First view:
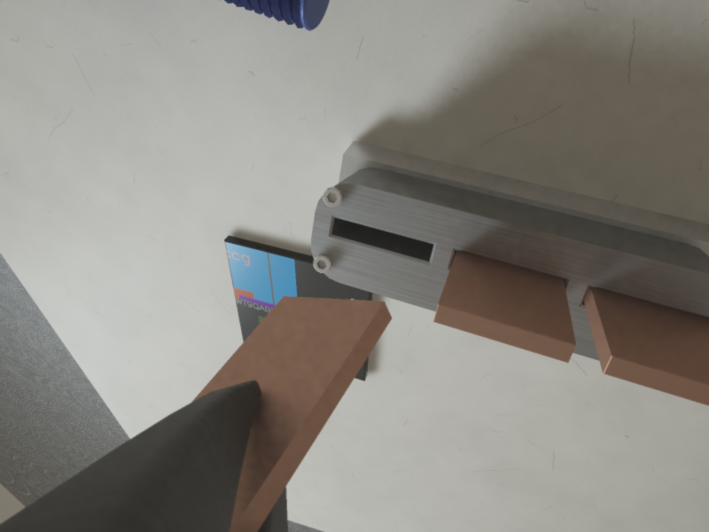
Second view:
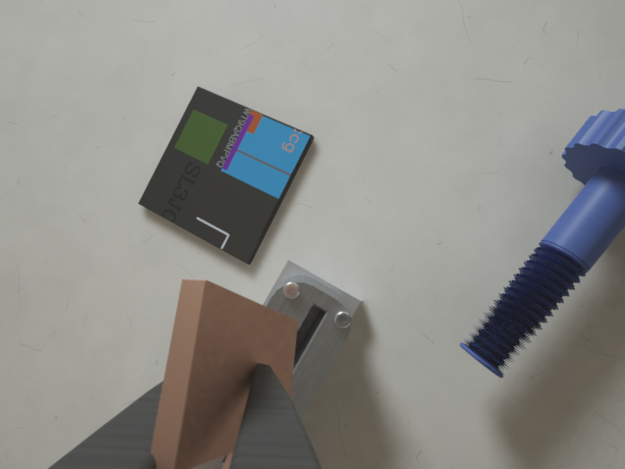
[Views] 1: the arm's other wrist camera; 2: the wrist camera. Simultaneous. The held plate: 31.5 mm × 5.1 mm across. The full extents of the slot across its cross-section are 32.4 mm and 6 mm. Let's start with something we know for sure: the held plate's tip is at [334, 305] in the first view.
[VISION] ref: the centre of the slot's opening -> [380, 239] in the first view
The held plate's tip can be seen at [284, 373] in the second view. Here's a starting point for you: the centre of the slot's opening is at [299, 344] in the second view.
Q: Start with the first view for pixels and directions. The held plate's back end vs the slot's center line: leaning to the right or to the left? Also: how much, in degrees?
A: 12° left
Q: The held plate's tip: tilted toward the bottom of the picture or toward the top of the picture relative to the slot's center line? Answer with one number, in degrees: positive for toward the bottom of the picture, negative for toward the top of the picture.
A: -20
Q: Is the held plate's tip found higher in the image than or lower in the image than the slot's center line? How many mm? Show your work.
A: Tip at [334, 305], slot at [380, 239]
Gap along the axis ≈ 40.6 mm
Pushed straight in, it lands at [377, 250]
Its miss has a component of 10.6 px toward the bottom of the picture
Scale that way ≈ 3.01 px/mm
Offset = 10.6 / 3.01 = 3.5 mm
So: 3.5 mm lower
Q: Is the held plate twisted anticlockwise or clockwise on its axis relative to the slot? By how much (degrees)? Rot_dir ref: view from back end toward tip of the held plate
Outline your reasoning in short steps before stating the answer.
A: Across its tip, its midline runs from [330, 297] to [338, 313]
Matched to the slot, that would run from [334, 298] to [334, 312]
So it's rolled about 27° anticlockwise
So: 27° anticlockwise
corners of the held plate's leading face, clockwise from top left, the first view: [283, 295], [384, 300], [392, 317], [292, 310]
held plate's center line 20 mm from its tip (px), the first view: [287, 367]
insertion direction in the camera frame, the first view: [0.30, -0.36, 0.88]
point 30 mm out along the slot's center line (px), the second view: [296, 369]
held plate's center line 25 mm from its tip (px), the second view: [253, 372]
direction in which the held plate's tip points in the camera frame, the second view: [0.25, 0.31, 0.92]
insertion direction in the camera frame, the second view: [0.00, -0.01, 1.00]
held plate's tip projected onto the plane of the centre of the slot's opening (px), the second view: [291, 339]
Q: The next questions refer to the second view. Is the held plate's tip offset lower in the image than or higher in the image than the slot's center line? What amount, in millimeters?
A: 2.0 mm higher
